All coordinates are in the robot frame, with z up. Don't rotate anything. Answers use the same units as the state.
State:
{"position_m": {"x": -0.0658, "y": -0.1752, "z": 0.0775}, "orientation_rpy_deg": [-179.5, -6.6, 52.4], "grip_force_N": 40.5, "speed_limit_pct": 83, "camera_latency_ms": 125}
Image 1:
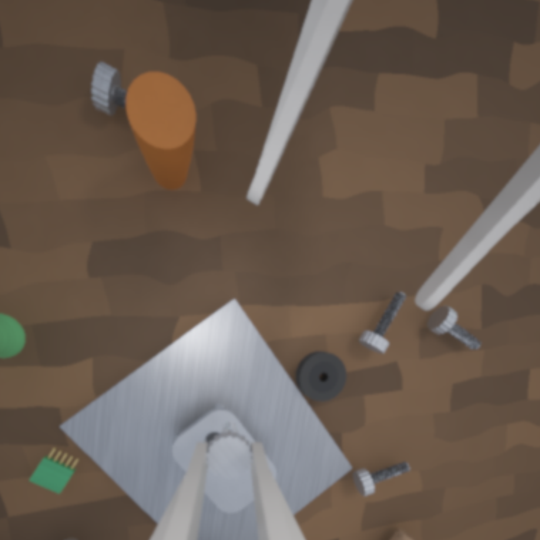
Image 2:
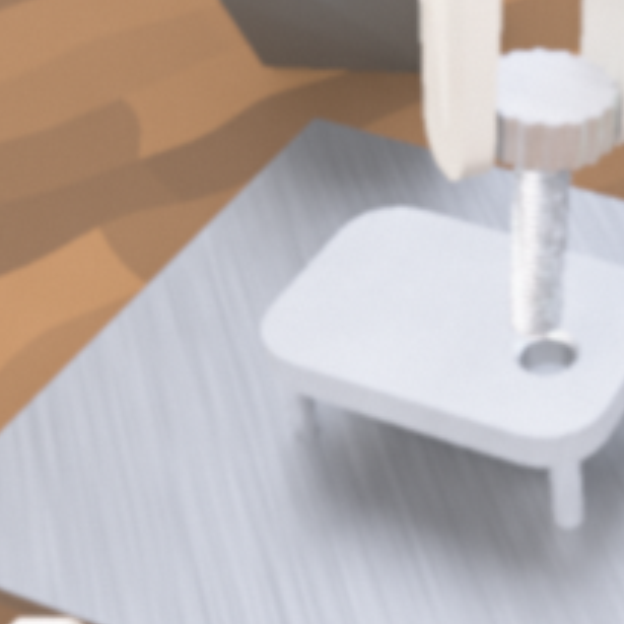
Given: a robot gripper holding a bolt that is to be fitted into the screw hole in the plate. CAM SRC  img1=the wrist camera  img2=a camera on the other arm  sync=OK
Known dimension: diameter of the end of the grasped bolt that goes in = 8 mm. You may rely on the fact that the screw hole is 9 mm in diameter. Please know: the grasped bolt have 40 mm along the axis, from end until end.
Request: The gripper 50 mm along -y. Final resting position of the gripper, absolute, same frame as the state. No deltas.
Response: {"x": -0.0658, "y": -0.2252, "z": 0.0775}
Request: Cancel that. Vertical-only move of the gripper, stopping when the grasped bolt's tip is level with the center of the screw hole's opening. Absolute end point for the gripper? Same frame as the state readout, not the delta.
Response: {"x": -0.0658, "y": -0.1752, "z": 0.0573}
